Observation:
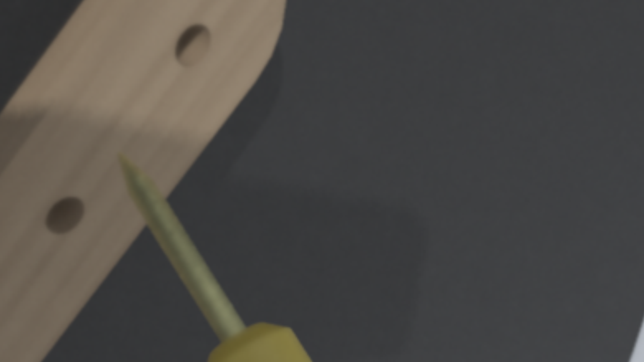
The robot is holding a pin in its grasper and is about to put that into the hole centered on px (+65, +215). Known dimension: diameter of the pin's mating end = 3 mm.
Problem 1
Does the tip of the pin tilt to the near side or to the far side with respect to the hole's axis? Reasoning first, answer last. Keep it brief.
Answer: If it were straight, the pin would be seen about 49° from end-on
It's seen about 65° from end-on
Its back end leans 65 - 49 = 16° to the far side, so its tip points to the near side
So: Near side

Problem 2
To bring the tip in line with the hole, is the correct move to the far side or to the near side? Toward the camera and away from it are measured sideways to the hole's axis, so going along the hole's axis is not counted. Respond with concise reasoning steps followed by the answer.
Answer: Tip at (119, 153), hole at (65, 215)
Gap along the axis ≈ 3.7 mm
Pushed straight in, it lands at (98, 135)
Its miss has a component of 30.2 px to the near side
Scale that way ≈ 6.44 px/mm
Offset = 30.2 / 6.44 = 4.7 mm
So: Far side

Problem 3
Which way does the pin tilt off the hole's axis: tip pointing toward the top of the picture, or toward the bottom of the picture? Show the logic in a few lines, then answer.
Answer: Tip at (119, 153)
20 mm back along its center line: (215, 306)
If it were straight, that would be at (240, 257)
The difference has a component of 51.5 px toward the bottom of the picture
At about 9.69 px/mm, that's 51.5 / 9.69 = 5.3 mm
Its back end leans asin(5.3 / 20) = 15° that way, so its tip points toward the top of the picture
So: Up
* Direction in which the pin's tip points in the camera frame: [-0.54, -0.84, 0.10]
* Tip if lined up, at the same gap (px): (84, 233)
